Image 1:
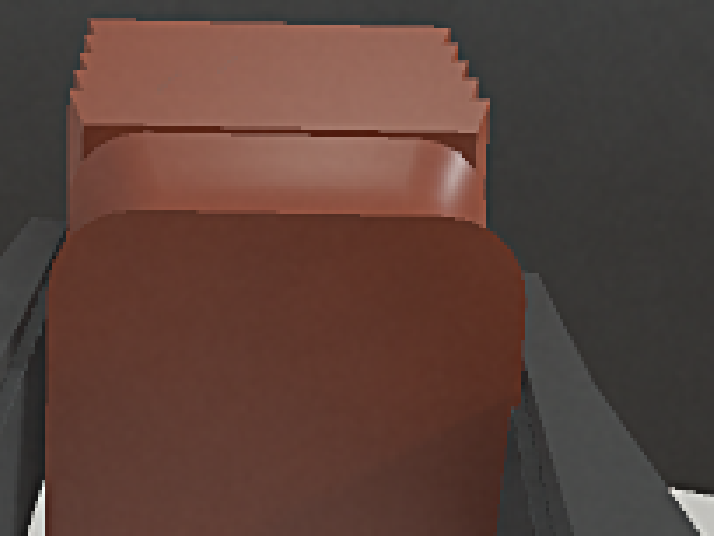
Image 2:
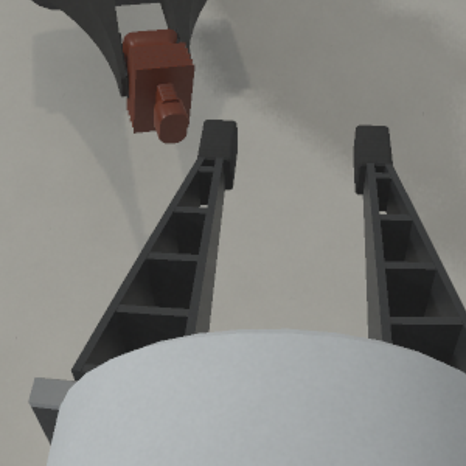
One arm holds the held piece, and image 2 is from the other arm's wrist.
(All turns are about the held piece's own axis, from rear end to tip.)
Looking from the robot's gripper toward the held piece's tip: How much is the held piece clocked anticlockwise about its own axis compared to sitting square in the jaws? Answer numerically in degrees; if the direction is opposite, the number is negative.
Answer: 3

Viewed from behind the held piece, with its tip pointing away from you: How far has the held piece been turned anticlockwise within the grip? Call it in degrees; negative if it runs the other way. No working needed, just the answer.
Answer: 3

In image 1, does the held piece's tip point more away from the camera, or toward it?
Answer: away
